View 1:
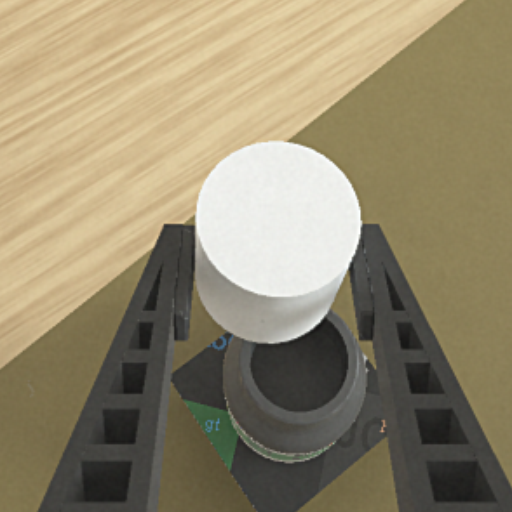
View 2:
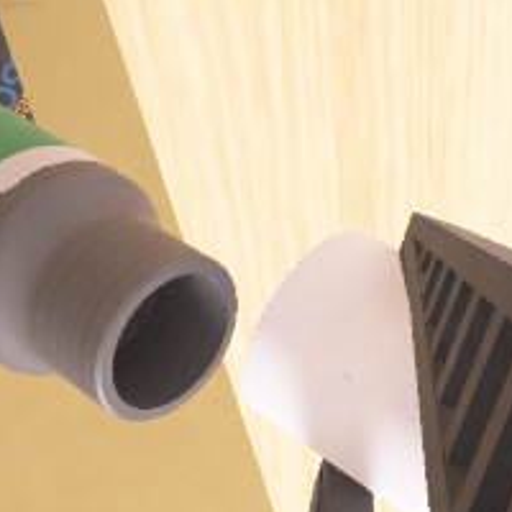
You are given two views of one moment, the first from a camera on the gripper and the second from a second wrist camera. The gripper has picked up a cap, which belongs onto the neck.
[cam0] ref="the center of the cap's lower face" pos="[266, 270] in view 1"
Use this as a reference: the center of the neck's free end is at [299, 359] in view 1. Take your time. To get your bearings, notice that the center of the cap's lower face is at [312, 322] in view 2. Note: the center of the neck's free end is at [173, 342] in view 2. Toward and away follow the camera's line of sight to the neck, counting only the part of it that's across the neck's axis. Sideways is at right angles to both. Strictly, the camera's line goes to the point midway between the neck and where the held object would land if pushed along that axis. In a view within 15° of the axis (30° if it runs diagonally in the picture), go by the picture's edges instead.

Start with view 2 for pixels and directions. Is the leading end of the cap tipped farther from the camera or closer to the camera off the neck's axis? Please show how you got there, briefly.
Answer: If it were straight, the cap would be seen about 58° from end-on
It's seen about 65° from end-on
Its tail end leans 65 - 58 = 7° farther from the camera, so its leading end points closer to the camera
Answer: Closer
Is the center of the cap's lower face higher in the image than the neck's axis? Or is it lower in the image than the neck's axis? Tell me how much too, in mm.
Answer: 12.7 mm higher
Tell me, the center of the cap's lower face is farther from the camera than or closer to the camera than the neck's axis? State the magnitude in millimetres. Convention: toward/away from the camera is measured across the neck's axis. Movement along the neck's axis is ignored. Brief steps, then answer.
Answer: Leading end at [312, 322], neck at [173, 342]
Gap along the axis ≈ 9.8 mm
Pushed straight on, it lands at [264, 293]
Its miss has a component of 50.7 px farther from the camera
Scale that way ≈ 4.21 px/mm
Offset = 50.7 / 4.21 = 12.0 mm
Answer: 12.0 mm farther
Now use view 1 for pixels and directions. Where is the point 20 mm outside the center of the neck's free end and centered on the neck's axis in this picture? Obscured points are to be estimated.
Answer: [303, 343]
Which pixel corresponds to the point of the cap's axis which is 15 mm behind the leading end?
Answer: [272, 245]
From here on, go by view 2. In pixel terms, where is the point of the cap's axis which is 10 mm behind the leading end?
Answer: [368, 356]
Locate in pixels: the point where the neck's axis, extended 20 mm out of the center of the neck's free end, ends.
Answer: [277, 412]
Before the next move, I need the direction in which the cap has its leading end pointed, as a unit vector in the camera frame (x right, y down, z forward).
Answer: [-0.78, -0.46, 0.43]
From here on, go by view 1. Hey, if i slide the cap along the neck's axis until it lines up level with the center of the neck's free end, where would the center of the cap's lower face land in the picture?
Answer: [266, 281]
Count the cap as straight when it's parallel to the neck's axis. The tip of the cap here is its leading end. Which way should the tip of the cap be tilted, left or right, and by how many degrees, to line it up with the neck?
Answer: Right, 4 degrees
